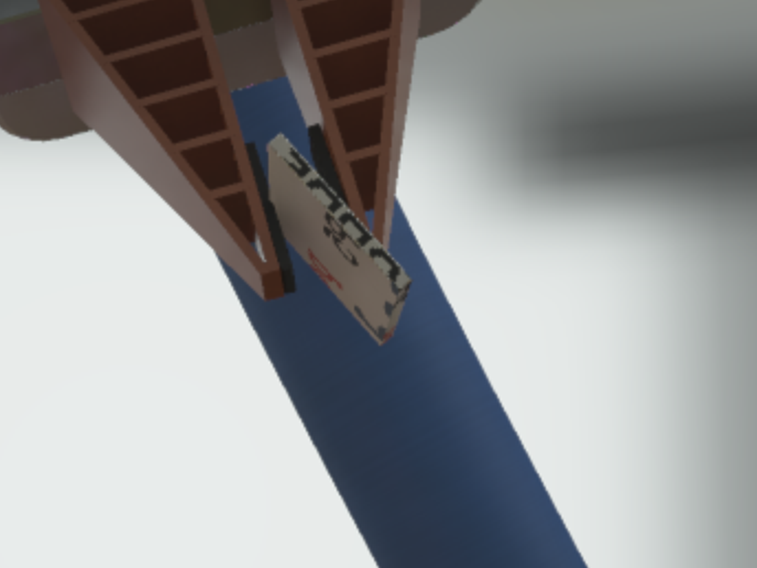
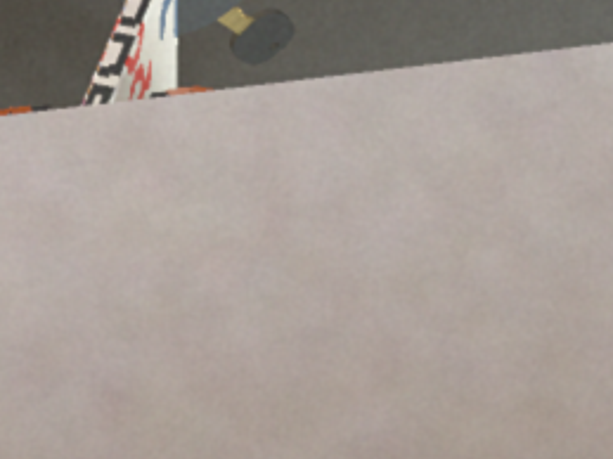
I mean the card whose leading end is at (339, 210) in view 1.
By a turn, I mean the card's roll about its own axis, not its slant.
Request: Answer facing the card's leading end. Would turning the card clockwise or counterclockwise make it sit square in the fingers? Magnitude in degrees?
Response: Clockwise, 26 degrees

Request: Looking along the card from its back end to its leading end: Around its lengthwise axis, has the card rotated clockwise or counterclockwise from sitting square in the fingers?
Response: Clockwise

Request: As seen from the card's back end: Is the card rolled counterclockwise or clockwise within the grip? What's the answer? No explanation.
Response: Clockwise
